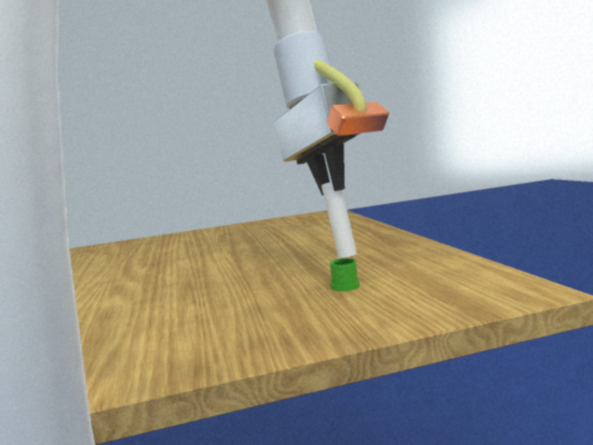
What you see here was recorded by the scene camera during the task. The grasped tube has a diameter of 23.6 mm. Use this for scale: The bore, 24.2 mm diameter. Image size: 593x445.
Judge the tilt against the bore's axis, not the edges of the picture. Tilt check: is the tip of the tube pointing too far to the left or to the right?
right

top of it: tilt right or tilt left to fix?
right

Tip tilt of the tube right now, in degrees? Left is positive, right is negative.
-8°

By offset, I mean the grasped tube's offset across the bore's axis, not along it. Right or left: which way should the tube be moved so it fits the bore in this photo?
left

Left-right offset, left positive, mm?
-6.5 mm

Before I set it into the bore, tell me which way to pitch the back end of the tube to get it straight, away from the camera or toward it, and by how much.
Toward the camera by 11°

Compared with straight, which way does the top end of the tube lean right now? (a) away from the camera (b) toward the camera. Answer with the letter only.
a
